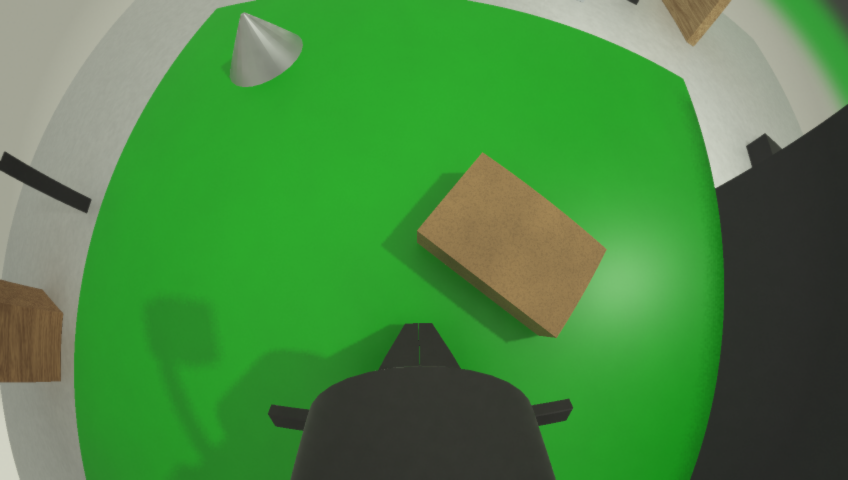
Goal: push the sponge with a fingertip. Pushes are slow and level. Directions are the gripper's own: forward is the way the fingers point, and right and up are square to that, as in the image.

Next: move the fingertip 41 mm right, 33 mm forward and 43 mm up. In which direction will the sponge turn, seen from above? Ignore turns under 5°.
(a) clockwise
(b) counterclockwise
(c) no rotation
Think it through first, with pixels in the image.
The push goes from (418, 326) to (487, 228).
In the image, it goes mostly up.
The center of mass is at (513, 246).
The push's line passes left of the center of mass.
Pushing up, left of the center of mass, turns it clockwise.
Answer: a

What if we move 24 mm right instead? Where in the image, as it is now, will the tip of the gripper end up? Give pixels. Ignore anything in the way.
(463, 325)
